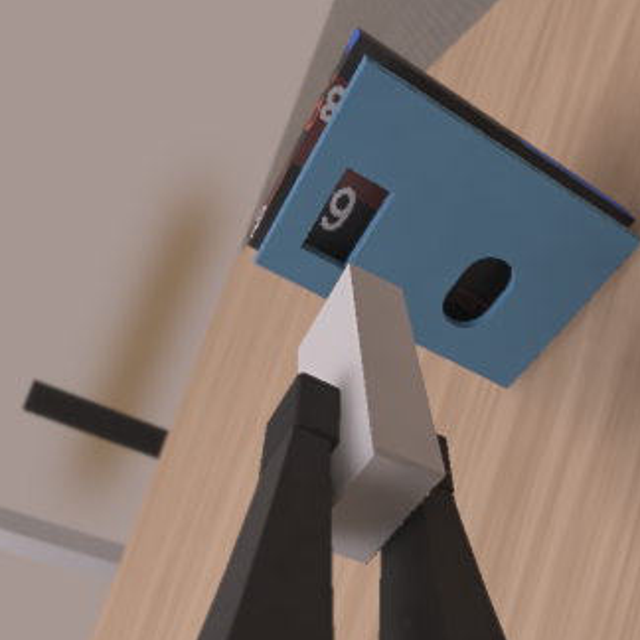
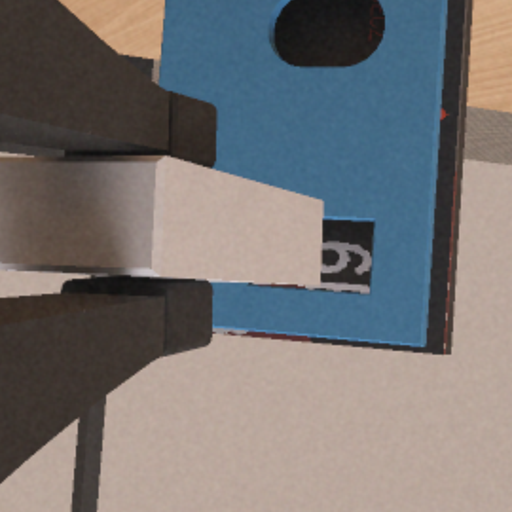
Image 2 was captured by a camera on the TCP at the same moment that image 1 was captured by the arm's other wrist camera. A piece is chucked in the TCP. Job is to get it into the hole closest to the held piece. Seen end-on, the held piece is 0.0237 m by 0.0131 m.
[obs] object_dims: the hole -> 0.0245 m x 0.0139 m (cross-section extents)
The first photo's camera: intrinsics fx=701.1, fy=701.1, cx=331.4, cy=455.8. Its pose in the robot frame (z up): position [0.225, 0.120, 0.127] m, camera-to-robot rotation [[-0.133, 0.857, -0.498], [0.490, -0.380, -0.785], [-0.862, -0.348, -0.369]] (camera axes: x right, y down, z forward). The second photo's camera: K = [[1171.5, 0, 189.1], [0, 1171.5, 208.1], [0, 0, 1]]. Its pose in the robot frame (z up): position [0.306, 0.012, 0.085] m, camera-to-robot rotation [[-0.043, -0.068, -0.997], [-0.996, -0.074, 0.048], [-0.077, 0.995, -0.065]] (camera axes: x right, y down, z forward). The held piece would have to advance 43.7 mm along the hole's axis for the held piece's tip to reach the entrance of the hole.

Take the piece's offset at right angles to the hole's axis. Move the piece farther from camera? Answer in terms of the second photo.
Yes

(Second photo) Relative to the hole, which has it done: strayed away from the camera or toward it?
toward

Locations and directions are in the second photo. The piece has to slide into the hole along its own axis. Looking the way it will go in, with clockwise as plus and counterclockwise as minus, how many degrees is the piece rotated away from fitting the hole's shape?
-2°

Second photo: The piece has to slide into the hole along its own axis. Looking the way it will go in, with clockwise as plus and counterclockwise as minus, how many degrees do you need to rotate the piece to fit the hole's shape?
+2°

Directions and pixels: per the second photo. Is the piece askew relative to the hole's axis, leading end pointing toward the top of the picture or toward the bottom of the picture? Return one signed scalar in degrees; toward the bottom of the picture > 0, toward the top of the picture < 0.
-1
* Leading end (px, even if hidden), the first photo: (348, 317)
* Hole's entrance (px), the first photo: (346, 221)
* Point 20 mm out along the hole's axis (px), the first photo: (351, 255)
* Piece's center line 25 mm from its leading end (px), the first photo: (355, 383)
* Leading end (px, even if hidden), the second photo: (251, 241)
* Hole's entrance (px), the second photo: (309, 252)
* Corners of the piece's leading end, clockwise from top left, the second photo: (189, 204), (319, 206), (317, 280), (186, 275)
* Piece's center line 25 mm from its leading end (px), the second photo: (189, 232)
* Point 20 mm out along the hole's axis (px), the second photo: (276, 246)
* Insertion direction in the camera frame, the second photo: [0.39, 0.09, 0.92]
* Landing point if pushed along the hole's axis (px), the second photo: (328, 255)
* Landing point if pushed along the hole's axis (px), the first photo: (338, 232)
